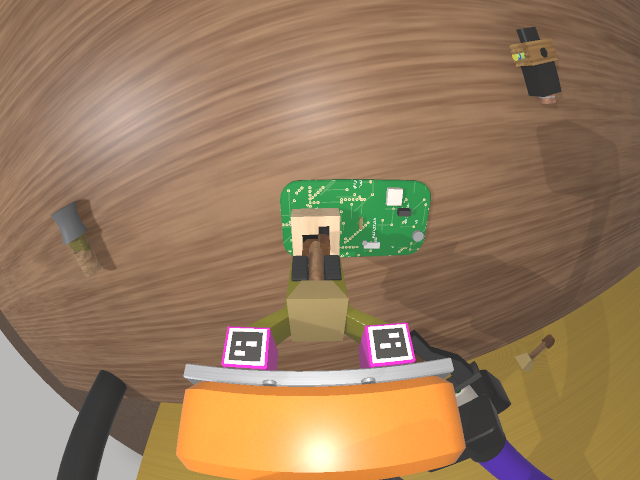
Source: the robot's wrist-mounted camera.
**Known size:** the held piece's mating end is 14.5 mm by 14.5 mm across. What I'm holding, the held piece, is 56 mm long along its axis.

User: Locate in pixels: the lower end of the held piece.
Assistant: (315,240)

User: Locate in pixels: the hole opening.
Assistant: (316,238)

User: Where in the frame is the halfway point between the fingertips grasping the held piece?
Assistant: (316,267)

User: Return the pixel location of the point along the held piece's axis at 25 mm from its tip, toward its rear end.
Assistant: (316,271)

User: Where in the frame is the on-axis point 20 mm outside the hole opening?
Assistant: (316,257)

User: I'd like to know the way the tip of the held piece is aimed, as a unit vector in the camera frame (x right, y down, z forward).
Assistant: [-0.02, -0.60, 0.80]

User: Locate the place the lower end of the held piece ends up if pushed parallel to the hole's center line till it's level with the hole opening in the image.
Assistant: (315,238)

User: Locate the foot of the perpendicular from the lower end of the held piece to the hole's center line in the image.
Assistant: (316,241)

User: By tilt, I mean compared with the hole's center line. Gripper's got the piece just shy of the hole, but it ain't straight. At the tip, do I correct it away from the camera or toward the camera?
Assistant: Away

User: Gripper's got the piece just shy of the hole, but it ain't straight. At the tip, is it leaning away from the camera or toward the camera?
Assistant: Toward

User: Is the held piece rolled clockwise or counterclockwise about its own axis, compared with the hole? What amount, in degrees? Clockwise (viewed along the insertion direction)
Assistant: 0.9° clockwise
